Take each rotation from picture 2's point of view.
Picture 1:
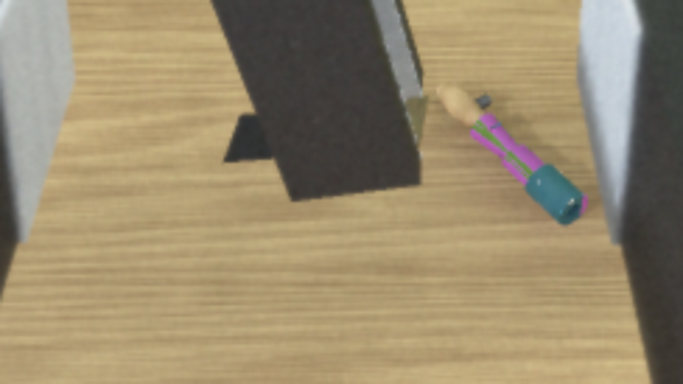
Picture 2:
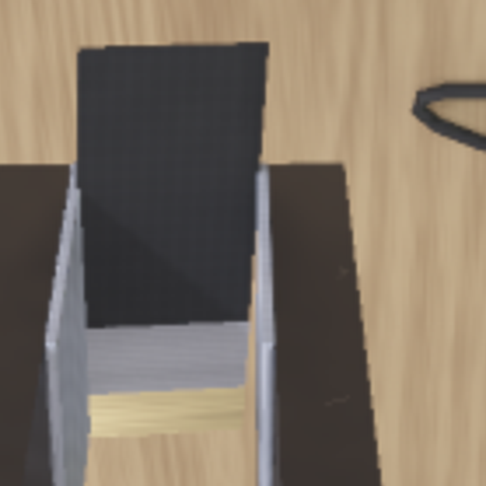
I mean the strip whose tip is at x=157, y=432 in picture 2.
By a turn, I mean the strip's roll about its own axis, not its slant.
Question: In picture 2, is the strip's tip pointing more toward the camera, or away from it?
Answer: away
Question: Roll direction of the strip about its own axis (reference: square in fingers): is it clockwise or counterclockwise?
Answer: counterclockwise
